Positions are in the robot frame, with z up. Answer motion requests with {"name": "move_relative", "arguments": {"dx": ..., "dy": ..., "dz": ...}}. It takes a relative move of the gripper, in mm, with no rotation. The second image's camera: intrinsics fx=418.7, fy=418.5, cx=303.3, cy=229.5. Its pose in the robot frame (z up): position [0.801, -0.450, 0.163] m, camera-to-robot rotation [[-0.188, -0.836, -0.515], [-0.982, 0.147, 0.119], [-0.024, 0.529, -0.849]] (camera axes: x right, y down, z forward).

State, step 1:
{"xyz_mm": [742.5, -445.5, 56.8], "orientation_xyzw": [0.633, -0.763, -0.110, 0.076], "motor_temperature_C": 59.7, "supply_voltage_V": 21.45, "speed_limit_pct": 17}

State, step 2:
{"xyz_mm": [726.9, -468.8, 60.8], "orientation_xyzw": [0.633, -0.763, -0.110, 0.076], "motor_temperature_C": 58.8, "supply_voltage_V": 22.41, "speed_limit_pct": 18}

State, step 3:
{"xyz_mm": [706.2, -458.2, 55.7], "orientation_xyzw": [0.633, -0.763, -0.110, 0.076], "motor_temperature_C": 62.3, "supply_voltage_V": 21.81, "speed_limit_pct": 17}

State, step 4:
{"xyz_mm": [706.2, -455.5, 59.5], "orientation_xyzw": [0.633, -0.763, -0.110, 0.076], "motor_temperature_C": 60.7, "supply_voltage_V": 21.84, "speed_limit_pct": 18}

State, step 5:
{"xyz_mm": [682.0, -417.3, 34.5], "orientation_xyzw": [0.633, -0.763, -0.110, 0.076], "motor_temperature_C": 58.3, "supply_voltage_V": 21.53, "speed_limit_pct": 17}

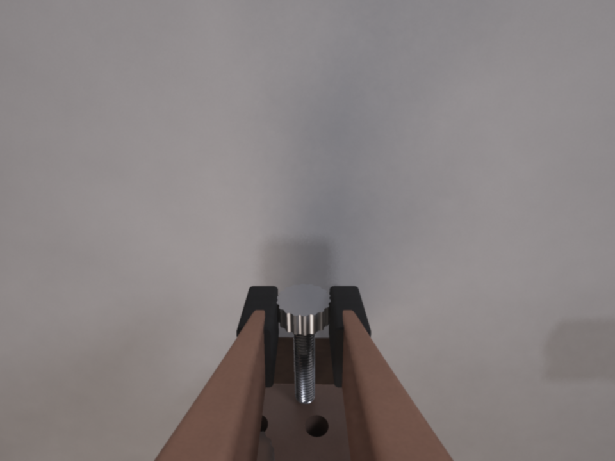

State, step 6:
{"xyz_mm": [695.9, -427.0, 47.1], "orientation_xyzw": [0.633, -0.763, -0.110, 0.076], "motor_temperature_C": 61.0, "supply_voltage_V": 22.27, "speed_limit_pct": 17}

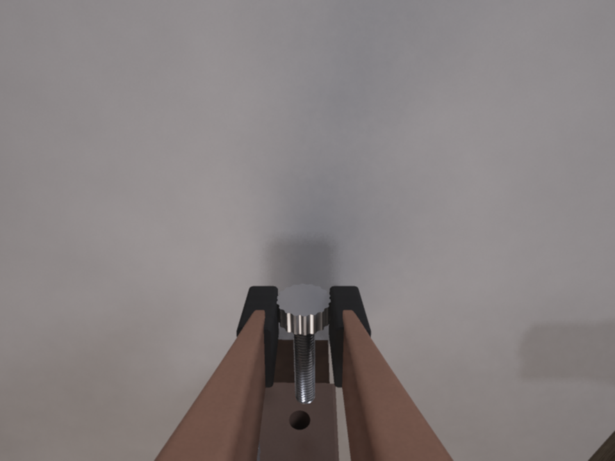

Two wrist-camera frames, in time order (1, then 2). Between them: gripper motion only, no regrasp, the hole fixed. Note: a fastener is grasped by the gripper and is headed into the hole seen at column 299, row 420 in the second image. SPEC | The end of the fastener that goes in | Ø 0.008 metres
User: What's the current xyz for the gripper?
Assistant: [695.9, -427.0, 47.1]

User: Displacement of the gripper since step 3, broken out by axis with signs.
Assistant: [-10.3, 31.2, -8.6]
